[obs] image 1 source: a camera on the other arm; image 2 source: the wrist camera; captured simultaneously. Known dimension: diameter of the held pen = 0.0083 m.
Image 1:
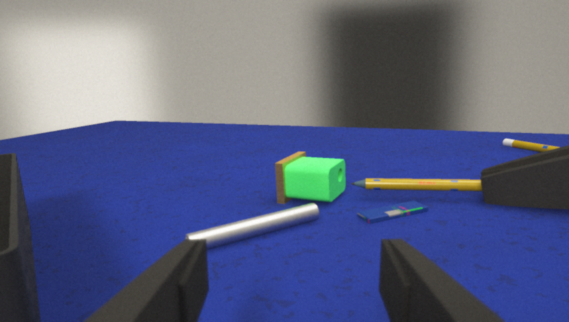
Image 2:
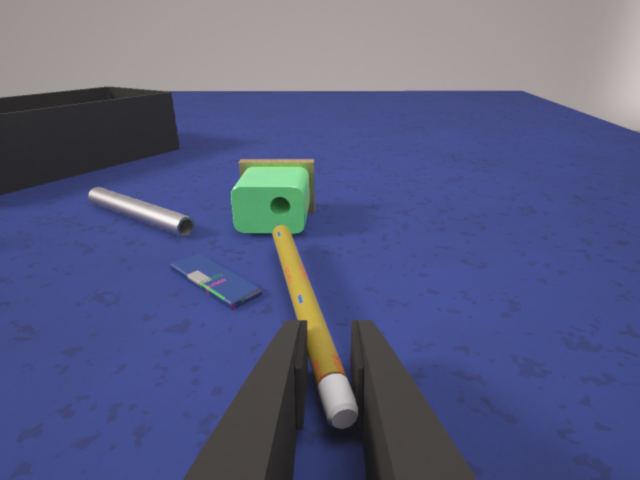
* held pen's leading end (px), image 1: (351, 183)
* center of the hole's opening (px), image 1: (340, 174)
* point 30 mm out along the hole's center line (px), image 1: (379, 177)
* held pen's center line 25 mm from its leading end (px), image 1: (385, 184)
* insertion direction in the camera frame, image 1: [-0.89, -0.06, 0.45]
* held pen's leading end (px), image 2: (278, 224)
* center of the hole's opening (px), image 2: (280, 206)
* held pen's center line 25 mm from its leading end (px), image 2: (285, 246)
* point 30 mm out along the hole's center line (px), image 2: (271, 230)
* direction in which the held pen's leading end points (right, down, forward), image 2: [-0.22, -0.42, 0.88]
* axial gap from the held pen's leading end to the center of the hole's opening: 8.5 mm
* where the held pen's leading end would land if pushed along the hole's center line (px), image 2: (280, 217)
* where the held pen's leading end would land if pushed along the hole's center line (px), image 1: (340, 182)
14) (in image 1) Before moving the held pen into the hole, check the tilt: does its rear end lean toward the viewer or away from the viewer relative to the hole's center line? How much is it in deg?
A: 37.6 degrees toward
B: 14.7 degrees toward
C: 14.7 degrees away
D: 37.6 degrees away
C
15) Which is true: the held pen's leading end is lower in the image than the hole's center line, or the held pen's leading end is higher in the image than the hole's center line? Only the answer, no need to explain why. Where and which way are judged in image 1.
lower
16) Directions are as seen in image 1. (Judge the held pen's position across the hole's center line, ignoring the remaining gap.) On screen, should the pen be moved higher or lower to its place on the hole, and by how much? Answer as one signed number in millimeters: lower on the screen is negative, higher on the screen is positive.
+6.0 mm
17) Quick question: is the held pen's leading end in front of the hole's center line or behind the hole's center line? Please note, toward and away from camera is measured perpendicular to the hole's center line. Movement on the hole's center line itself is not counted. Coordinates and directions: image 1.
behind
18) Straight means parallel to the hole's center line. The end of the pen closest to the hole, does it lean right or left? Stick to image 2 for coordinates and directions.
It leans left.
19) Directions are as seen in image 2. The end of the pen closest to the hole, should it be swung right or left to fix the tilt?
It should be swung right.
